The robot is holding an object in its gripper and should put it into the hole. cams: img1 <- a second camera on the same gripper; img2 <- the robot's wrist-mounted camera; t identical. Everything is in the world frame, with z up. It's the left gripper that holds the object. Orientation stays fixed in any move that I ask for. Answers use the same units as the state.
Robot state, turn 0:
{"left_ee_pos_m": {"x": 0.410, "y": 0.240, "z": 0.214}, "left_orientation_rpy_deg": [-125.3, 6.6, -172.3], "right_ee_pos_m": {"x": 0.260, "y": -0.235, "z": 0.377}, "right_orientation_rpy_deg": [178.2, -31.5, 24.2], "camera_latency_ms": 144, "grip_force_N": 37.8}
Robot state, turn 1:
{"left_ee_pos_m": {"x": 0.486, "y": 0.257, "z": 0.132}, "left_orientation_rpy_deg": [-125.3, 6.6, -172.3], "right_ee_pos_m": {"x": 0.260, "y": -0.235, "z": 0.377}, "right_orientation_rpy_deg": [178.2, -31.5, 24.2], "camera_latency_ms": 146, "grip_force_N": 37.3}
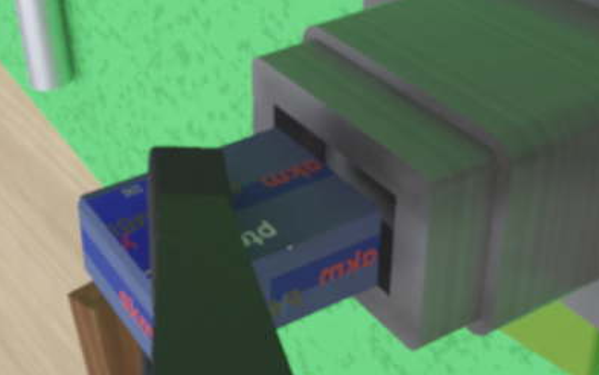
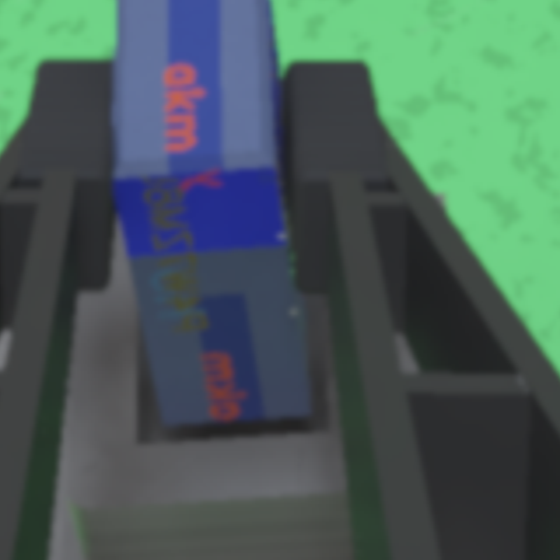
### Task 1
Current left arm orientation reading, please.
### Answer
[-125.3, 6.6, -172.3]
